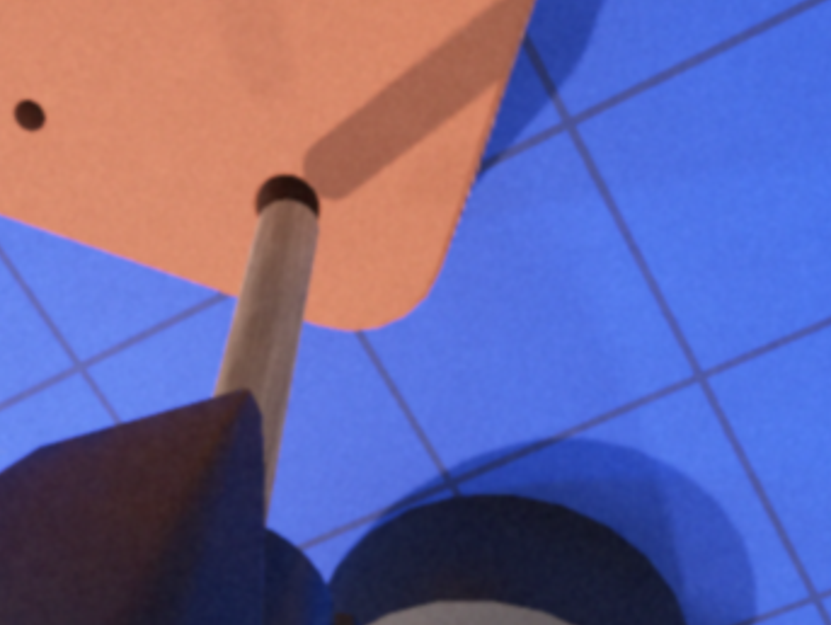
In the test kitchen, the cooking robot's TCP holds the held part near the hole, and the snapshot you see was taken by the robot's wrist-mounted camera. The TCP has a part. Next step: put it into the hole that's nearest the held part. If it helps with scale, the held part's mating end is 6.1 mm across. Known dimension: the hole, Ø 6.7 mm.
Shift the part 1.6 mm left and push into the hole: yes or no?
No. Swing the part's back end 7° left and 5° up in the image, pivoting on its tip. Then make that move, and guide it straight in.
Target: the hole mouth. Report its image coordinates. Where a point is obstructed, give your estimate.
(287, 206)
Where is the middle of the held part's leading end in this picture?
(288, 226)
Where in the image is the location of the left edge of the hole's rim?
(255, 204)
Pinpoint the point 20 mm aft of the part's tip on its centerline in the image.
(267, 324)
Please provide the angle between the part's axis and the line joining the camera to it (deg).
26
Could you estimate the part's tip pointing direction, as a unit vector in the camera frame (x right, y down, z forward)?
[0.00, -0.56, 0.83]
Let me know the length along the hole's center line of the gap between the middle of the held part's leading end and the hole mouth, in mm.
6.7
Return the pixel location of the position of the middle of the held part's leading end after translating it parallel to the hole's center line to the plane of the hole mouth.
(303, 204)
